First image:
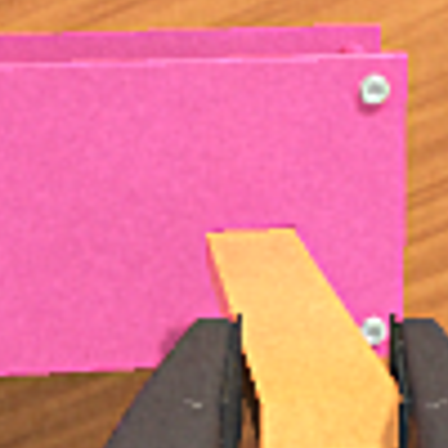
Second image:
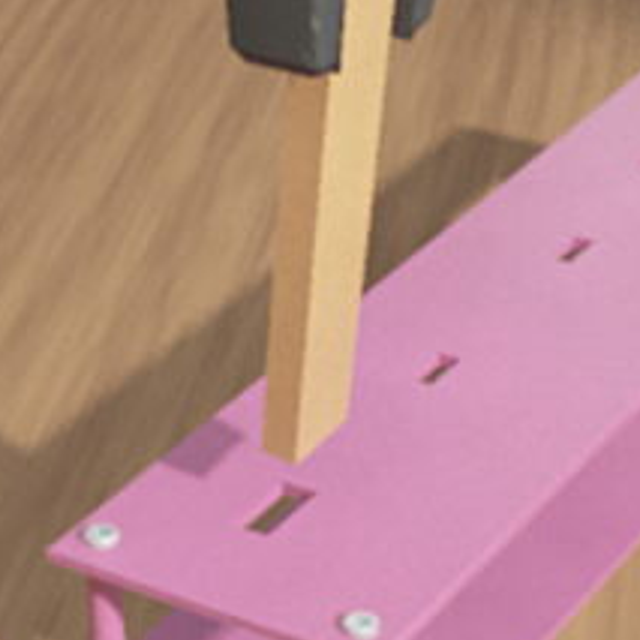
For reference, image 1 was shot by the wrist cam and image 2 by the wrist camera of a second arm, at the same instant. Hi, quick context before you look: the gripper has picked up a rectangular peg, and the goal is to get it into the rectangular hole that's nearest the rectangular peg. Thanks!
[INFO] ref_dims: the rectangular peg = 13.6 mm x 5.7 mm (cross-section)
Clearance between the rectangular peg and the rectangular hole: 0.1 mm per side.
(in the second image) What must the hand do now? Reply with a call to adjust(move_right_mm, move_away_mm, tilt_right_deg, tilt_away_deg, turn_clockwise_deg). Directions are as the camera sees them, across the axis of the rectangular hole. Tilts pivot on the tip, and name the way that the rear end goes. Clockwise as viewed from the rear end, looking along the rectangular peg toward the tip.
adjust(-3.9, 0.8, -4, 6, -1)
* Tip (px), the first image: [249, 248]
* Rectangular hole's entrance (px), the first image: [254, 243]
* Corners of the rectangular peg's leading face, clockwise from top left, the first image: [205, 232], [292, 228], [293, 263], [207, 268]
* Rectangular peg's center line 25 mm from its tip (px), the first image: [269, 290]
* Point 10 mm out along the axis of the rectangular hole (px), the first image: [258, 264]
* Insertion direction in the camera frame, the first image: [-0.10, -0.33, 0.94]
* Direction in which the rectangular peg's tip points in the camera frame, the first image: [-0.16, -0.22, 0.96]
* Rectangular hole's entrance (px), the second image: [275, 508]
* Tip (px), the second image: [303, 434]
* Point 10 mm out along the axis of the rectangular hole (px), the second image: [276, 446]
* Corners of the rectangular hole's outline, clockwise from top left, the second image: [232, 525], [283, 481], [318, 492], [267, 536]
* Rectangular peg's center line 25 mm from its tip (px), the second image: [318, 273]
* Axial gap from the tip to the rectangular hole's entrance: 12.3 mm
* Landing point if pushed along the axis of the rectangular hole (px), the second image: [302, 511]
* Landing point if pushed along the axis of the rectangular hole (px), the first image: [246, 223]
